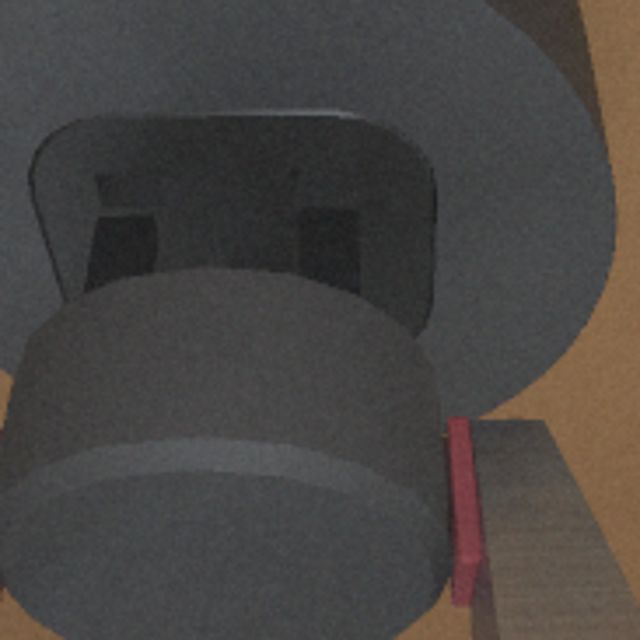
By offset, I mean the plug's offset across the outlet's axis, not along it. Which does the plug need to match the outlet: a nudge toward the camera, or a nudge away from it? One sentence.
It needs a nudge toward the camera.
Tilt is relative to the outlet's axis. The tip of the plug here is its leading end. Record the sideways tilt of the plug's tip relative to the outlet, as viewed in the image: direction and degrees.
Left, 4°
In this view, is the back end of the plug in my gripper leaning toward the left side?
No
